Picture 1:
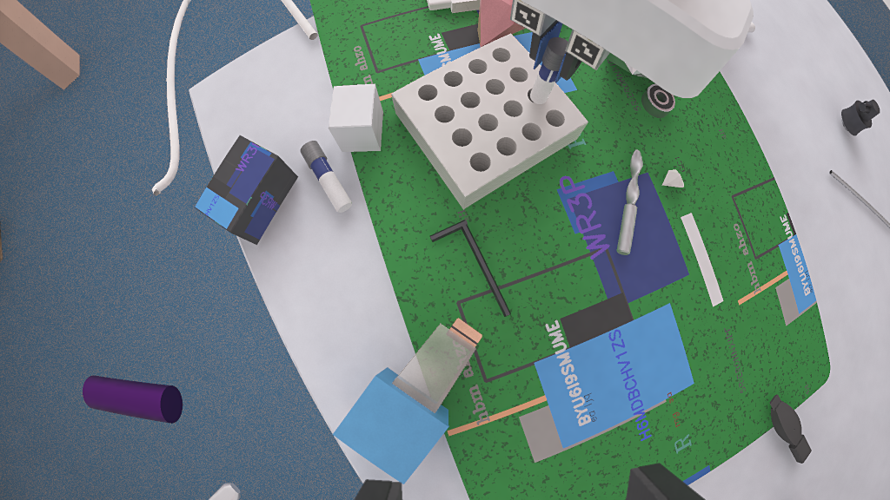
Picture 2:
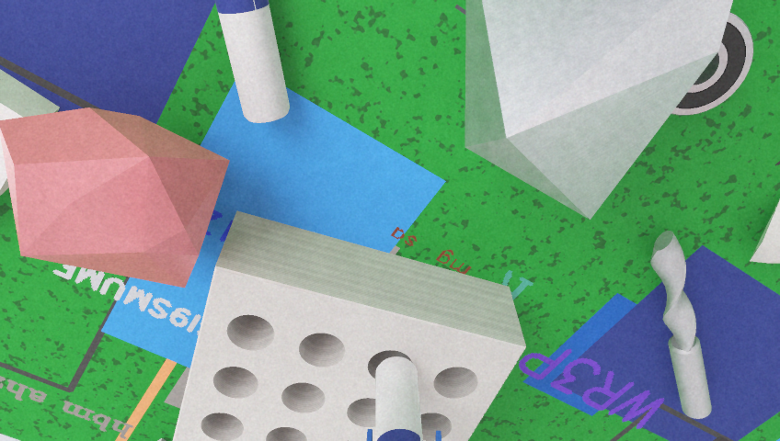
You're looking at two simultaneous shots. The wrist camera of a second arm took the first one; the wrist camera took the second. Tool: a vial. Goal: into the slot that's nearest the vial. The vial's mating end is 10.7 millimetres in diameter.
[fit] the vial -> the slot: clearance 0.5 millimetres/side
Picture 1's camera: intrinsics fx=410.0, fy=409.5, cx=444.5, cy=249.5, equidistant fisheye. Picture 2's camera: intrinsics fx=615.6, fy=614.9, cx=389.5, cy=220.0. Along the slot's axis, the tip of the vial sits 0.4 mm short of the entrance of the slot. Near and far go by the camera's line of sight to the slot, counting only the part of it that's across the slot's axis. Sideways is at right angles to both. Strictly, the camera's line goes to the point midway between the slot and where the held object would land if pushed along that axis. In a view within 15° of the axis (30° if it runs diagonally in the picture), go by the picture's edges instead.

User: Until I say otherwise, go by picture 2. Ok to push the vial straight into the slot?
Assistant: No. Swing the vial's back end 3° further from the camera, pivoting on its tip. Move the vial 1.5 mm to the left and 1.0 mm nearer to the camera. Then guide it straight in.
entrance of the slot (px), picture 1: (536, 95)
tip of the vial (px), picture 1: (538, 97)
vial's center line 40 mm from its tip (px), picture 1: (555, 57)
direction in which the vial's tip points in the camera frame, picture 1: [-0.04, 0.21, 0.98]
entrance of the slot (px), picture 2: (390, 367)
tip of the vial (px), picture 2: (396, 370)
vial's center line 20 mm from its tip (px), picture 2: (398, 431)
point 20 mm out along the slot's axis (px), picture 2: (391, 430)
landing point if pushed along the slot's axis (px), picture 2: (396, 369)
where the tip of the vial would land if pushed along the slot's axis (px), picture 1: (538, 98)
